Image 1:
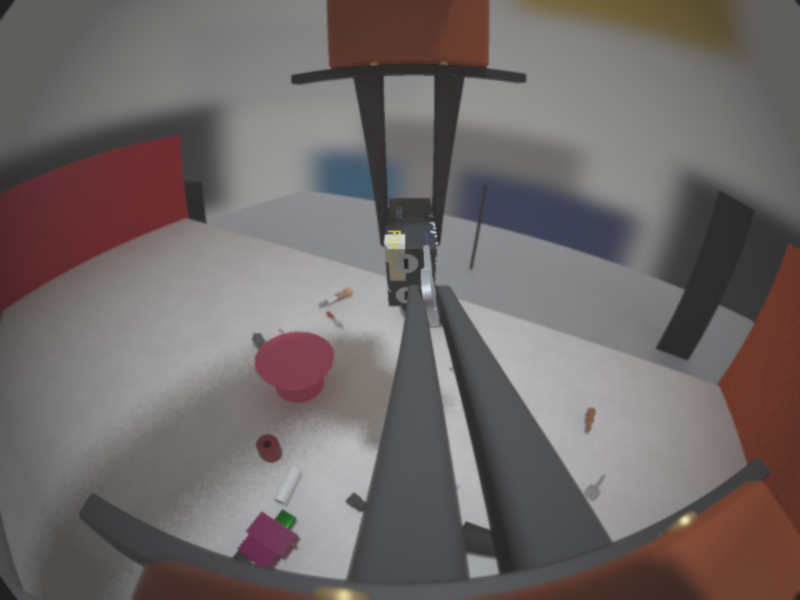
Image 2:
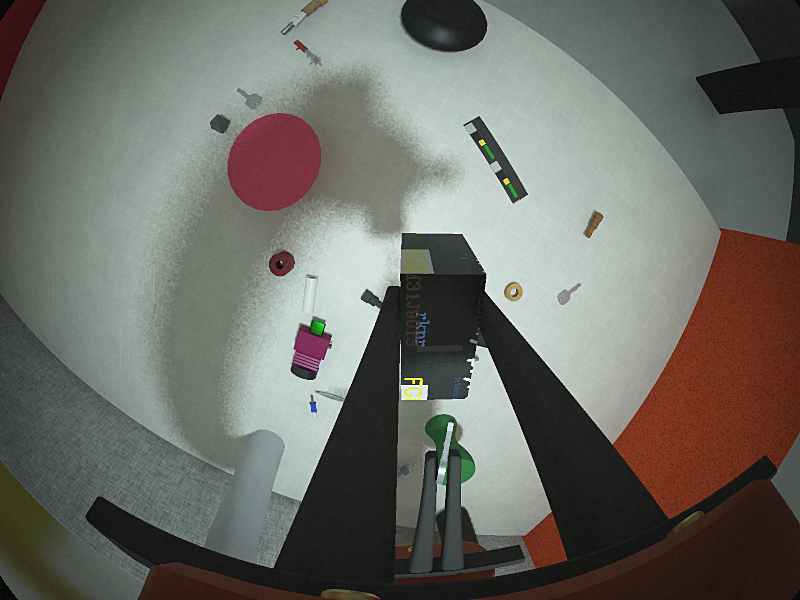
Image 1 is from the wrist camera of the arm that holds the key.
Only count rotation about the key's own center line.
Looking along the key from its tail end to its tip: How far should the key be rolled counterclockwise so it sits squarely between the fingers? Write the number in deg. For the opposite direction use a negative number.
-15.0
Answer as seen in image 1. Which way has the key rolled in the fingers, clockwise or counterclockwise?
counterclockwise
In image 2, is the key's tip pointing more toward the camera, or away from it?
toward
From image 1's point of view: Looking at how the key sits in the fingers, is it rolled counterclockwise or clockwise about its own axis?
counterclockwise
